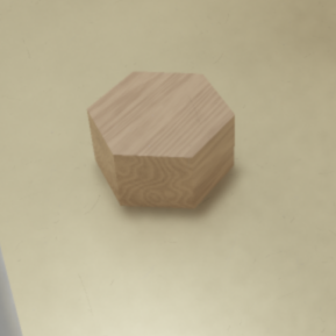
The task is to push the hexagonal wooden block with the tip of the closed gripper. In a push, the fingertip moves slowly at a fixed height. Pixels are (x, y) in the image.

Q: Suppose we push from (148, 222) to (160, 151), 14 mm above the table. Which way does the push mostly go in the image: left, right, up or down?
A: up

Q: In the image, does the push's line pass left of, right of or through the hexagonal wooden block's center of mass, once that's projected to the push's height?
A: Through it

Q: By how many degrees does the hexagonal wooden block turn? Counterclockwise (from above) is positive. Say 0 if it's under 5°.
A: 0
